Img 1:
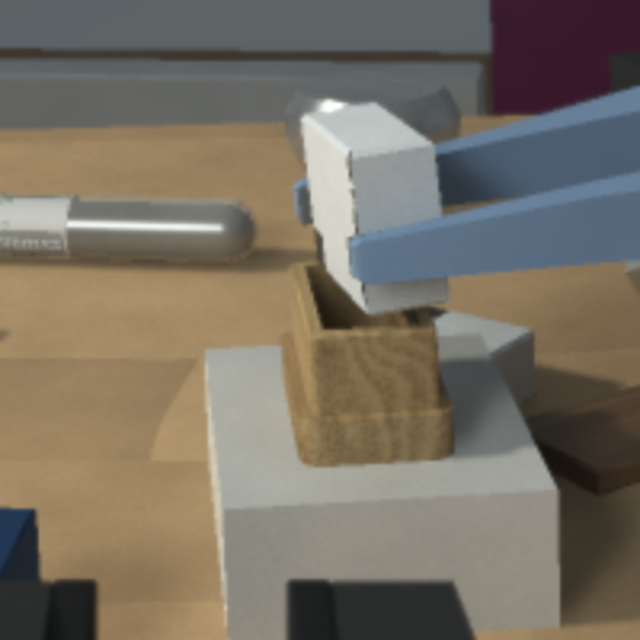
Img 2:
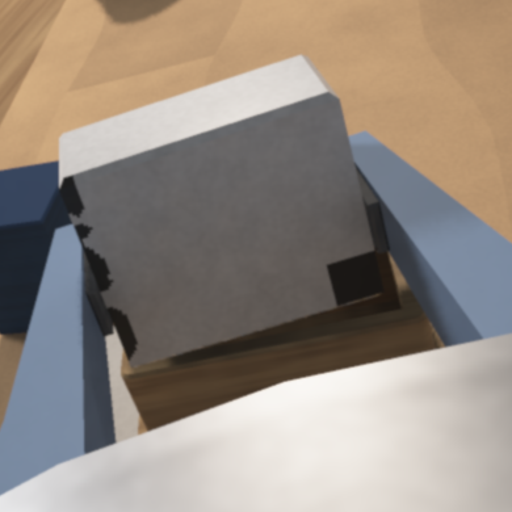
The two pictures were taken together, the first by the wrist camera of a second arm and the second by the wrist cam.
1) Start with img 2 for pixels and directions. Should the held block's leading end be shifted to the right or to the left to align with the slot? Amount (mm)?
2.1 mm right
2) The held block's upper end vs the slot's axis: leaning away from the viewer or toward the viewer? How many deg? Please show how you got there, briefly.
Lower end at [246, 303]
20 mm back along its center line: [199, 155]
If it were straight, that would be at [196, 162]
The difference has a component of 6.7 px away from the viewer
At about 4.75 px/mm, that's 6.7 / 4.75 = 1.4 mm
Its upper end leans asin(1.4 / 20) = 4° that way, so its lower end points toward the viewer
So: 4 degrees away
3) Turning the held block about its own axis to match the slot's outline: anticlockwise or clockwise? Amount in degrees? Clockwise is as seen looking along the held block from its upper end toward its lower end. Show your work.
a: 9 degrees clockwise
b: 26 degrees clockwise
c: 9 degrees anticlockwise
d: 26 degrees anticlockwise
Across its lower end, its midline runs from [135, 336] to [361, 269]
Matched to the slot, that would run from [135, 325] to [365, 279]
So it's rolled about 9° anticlockwise
So: a
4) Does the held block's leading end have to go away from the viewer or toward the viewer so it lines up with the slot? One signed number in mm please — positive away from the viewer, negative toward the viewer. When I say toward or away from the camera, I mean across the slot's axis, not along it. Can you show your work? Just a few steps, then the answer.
Img 2: lower end at [246, 303], slot at [262, 294]
Img 1: lower end at [382, 283], slot at [359, 293]
Let g be the gap along the axis, d the offset away from img 2's camera, and s the offset to the right in img 2
s ≈ -2.1 mm
In img 2 it looks -0.4 mm out along the axis: 0.78 g + 0.63 d + 0.01 s = -0.4
In img 1 it looks 3.5 mm across the axis (right is positive): -0.96 d - 0.27 s = 3.5
Solving: g = 2.0 mm, d = -3.1 mm
So: 3.1
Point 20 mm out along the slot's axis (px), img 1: [355, 168]
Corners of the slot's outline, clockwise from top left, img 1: [304, 265], [394, 260], [420, 324], [322, 330]
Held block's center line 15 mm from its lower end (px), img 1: [371, 189]
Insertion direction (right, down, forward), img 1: [0.05, 0.99, 0.16]
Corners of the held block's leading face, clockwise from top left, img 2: [131, 310], [347, 244], [376, 296], [138, 366]
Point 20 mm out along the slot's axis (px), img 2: [215, 157]
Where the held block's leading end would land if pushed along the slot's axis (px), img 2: [250, 315]
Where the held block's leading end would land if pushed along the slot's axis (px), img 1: [382, 295]
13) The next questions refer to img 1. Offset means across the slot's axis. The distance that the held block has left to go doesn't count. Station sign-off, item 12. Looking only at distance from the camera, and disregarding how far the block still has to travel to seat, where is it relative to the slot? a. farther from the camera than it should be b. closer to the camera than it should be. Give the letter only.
b
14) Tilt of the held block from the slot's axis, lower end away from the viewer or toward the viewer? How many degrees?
0 degrees
